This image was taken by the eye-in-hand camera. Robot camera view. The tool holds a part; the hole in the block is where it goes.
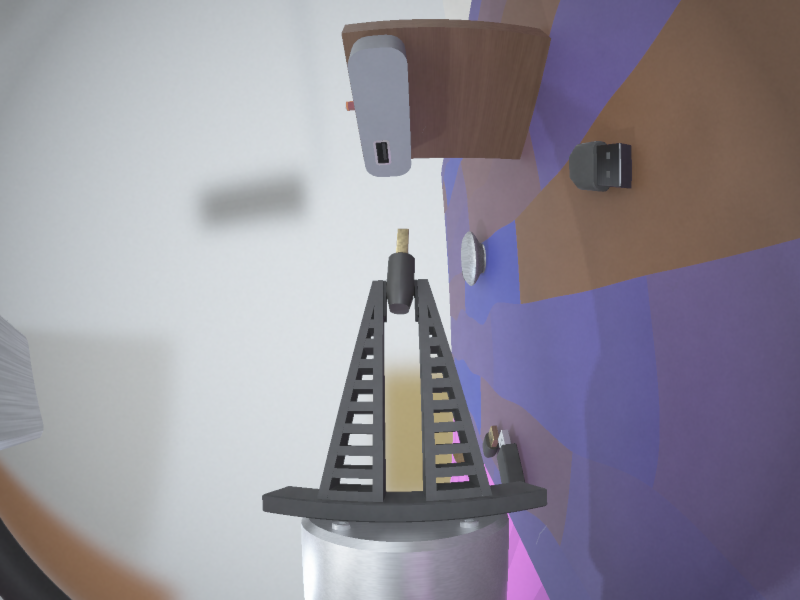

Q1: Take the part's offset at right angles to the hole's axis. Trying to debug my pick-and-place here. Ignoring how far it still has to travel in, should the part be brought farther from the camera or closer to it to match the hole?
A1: Closer
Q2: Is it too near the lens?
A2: No
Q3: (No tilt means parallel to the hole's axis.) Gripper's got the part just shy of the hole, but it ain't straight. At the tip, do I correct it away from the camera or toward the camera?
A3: Away
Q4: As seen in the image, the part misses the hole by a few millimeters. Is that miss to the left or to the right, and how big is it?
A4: To the right, 8.3 mm
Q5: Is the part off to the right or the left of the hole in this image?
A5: The right
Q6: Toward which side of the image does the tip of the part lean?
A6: Right
